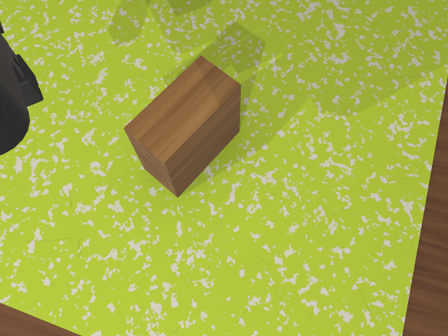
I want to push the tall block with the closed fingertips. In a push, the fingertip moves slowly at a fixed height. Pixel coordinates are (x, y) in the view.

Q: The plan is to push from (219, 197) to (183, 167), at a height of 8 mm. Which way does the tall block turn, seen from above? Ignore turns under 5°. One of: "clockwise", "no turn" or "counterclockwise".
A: clockwise
